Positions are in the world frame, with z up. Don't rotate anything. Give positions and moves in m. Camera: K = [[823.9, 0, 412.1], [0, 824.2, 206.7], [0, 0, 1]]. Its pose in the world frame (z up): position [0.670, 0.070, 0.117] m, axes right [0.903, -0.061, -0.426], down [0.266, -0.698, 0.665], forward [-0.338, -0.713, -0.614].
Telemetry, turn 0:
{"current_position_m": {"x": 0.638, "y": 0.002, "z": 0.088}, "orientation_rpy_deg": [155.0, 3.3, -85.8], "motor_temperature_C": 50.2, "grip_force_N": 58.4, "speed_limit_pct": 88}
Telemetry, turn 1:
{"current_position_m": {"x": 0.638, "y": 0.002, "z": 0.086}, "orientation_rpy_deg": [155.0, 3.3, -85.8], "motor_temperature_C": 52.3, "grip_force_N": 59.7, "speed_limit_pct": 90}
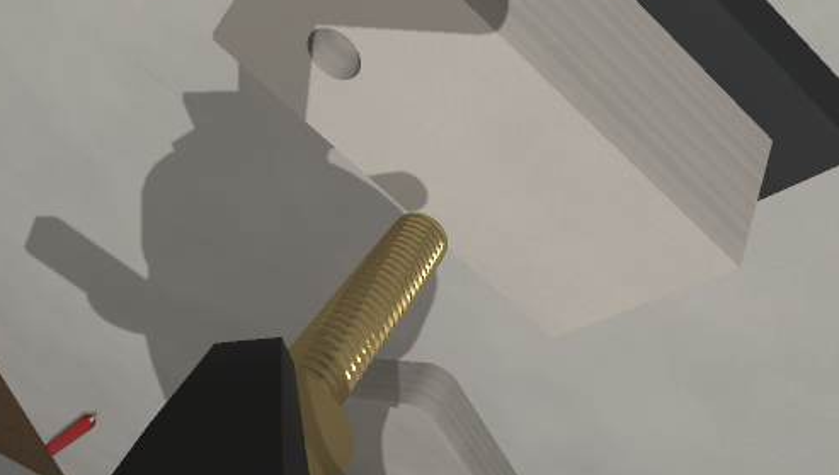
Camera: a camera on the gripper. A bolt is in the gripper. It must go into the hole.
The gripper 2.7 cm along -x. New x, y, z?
{"x": 0.611, "y": 0.002, "z": 0.086}
